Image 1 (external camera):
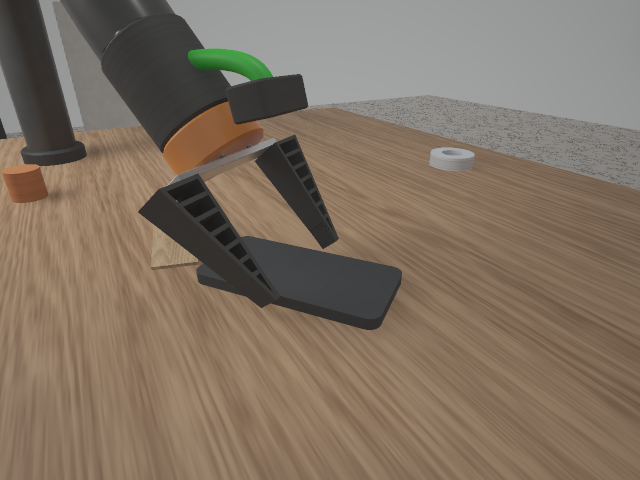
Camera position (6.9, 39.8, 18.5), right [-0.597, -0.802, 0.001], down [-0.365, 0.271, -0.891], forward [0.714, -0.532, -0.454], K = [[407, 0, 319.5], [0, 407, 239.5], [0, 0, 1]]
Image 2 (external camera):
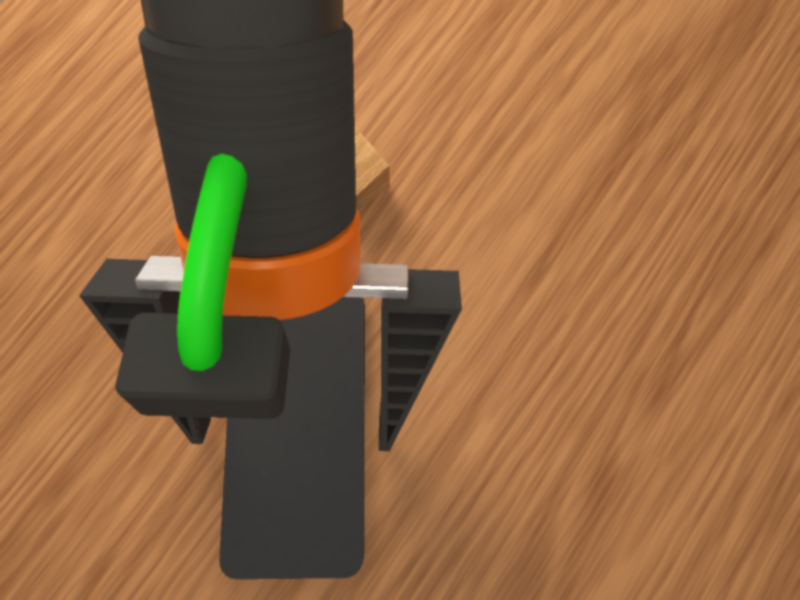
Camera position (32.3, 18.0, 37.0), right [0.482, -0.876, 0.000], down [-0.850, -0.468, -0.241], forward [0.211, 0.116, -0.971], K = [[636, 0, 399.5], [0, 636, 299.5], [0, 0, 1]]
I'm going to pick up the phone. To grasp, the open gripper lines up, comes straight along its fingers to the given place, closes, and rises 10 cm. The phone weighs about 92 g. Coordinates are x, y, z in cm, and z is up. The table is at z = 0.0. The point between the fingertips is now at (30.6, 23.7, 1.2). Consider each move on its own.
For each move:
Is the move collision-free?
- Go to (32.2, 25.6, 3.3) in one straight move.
Yes.
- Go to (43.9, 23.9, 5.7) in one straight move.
Yes.
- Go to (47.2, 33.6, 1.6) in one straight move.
No.
